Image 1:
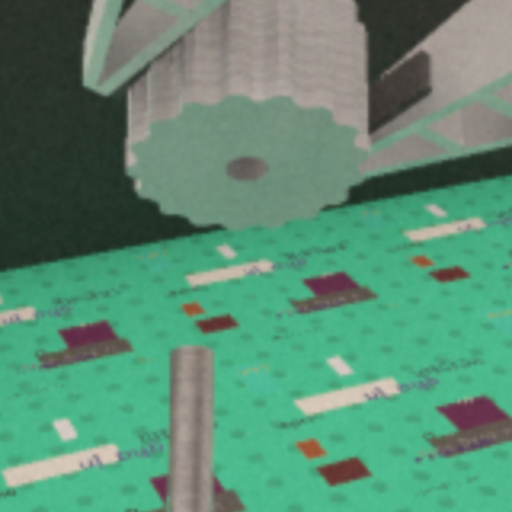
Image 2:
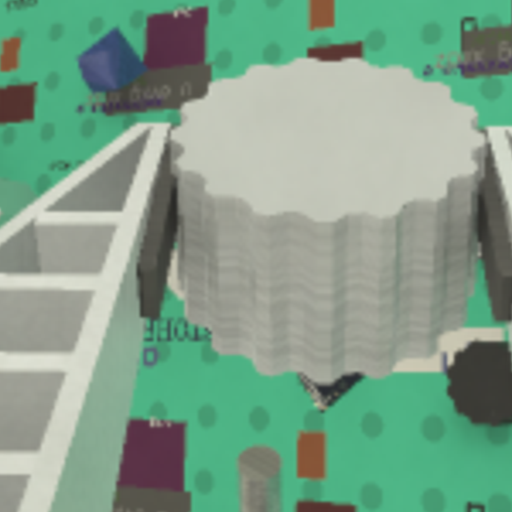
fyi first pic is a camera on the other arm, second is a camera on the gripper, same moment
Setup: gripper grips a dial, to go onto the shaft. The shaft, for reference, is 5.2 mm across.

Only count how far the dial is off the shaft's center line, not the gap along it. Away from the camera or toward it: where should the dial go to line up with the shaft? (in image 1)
Toward it
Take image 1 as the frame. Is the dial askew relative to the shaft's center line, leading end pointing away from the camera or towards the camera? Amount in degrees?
0°
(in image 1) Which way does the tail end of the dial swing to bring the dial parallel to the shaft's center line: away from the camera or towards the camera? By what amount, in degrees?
0°
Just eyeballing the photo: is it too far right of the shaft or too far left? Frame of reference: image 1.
It's too far right.
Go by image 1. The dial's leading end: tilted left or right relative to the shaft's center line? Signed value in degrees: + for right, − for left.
0
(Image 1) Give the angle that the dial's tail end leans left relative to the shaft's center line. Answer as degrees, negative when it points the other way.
0
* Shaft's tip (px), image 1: [192, 354]
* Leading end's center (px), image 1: [246, 169]
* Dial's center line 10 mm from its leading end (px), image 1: [246, 100]
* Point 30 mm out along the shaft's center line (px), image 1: [196, 130]
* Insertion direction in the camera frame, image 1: [-0.02, 0.97, -0.25]
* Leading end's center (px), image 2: [326, 278]
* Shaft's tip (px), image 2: [259, 462]
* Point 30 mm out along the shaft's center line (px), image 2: [253, 251]
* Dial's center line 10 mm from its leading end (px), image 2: [327, 199]
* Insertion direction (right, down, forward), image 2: [0.00, 0.90, 0.44]
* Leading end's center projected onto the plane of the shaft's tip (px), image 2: [324, 467]
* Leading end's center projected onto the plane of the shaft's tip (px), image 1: [246, 367]
